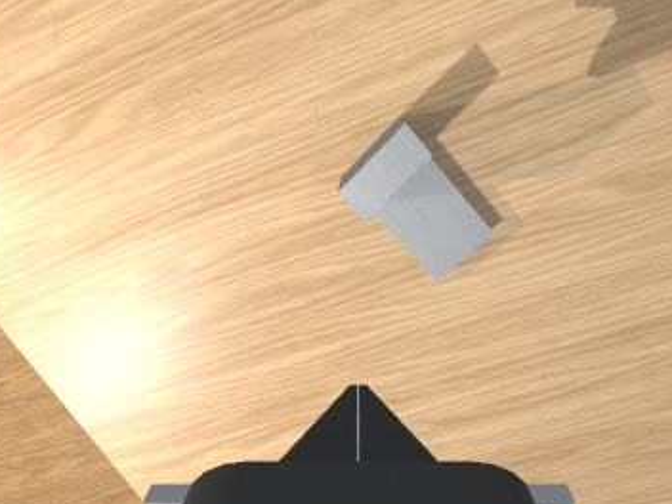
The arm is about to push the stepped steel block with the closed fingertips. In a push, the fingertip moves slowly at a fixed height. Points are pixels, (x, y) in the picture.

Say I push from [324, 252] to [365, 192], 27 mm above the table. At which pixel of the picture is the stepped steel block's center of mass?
[401, 188]

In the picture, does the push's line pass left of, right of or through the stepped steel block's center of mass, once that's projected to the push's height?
Left of it

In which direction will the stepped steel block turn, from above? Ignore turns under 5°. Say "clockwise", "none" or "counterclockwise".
clockwise
